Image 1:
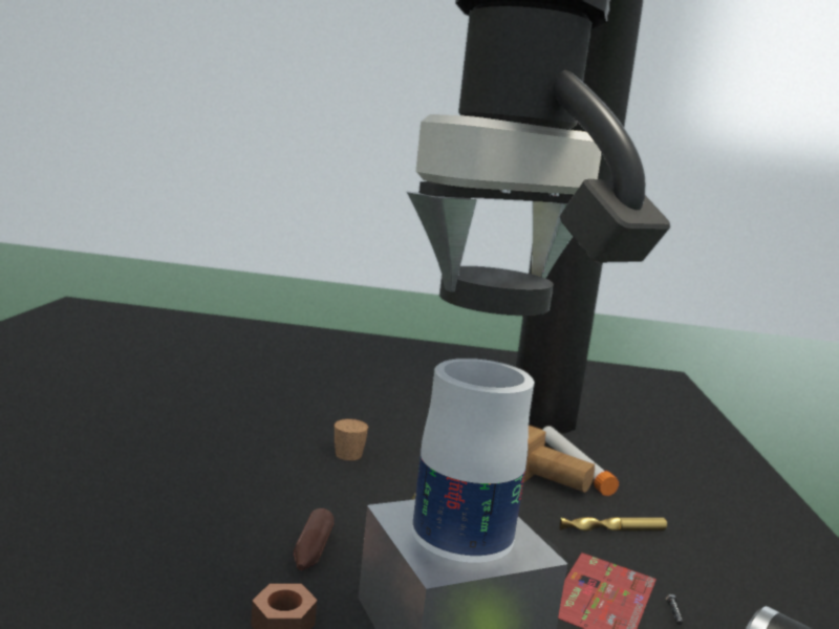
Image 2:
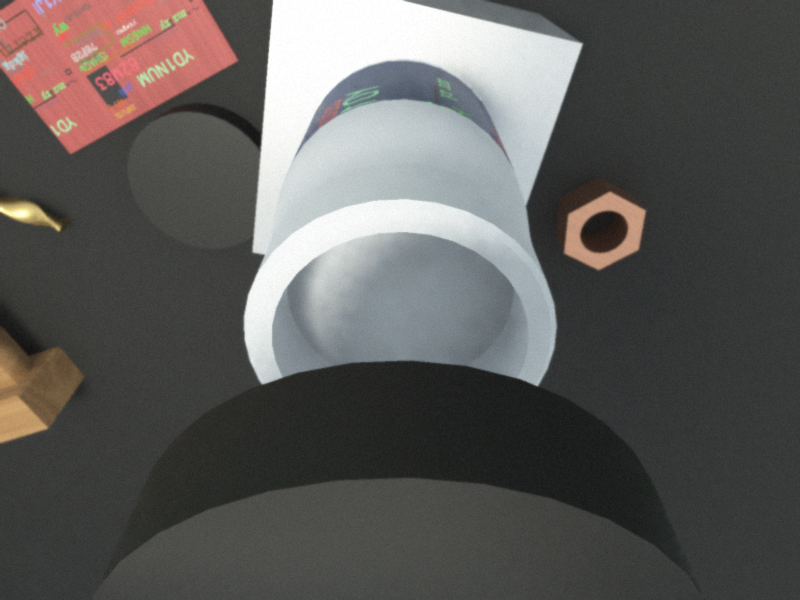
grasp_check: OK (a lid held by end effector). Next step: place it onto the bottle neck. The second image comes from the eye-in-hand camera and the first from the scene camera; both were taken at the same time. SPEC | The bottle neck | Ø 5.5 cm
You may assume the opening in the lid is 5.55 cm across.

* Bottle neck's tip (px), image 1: [484, 373]
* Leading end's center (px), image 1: [493, 301]
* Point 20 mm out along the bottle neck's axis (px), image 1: [488, 338]
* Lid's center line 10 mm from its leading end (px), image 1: [496, 283]
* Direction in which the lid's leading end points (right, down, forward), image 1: [-0.11, 0.97, 0.24]
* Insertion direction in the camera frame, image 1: [-0.11, 0.97, 0.23]
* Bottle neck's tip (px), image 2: [400, 347]
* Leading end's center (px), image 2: [399, 558]
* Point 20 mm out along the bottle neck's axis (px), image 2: [399, 429]
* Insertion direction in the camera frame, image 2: [0.00, -0.54, 0.84]
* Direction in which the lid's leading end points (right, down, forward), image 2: [0.00, -0.54, 0.84]
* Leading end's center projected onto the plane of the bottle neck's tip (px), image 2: [400, 347]
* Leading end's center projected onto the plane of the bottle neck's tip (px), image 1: [484, 373]
